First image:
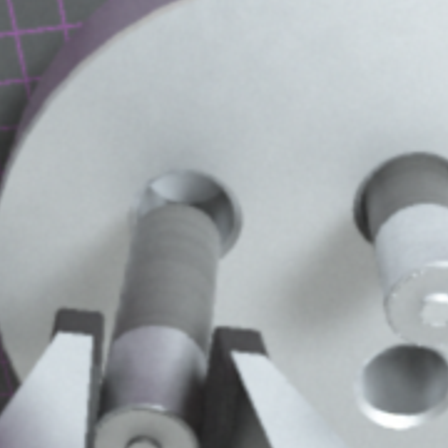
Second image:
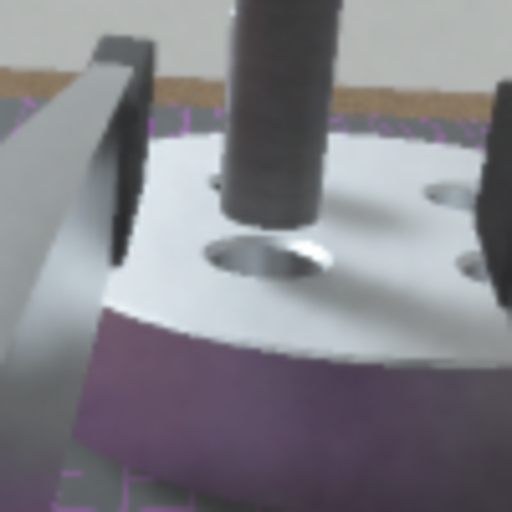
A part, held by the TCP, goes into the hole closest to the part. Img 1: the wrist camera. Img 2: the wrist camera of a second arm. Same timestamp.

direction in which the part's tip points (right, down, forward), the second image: [-0.09, 0.95, 0.30]
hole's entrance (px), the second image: (267, 256)
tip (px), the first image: (176, 241)
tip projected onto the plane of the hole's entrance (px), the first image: (177, 220)
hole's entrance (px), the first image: (185, 220)
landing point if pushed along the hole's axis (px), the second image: (266, 258)
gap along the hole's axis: 6.7 mm

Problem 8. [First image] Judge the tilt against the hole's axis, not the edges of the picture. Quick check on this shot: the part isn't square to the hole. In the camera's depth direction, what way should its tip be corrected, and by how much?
Away from the camera, 2°

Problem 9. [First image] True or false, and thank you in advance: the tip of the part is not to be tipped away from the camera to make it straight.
False
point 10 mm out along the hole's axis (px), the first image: (183, 252)
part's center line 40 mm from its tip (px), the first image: (151, 399)

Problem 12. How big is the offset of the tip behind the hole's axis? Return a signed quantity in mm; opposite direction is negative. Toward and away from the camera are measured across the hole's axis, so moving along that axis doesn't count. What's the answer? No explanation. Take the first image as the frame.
0.0

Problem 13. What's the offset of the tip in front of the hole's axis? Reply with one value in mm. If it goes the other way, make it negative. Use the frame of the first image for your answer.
0.0
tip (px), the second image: (269, 214)

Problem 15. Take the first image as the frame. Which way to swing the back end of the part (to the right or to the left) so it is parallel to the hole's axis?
right
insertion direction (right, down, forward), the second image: [-0.07, 0.96, 0.25]
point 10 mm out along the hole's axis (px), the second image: (271, 189)
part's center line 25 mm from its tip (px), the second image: (285, 42)

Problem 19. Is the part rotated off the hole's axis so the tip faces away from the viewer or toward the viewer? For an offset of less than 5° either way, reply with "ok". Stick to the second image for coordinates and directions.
ok
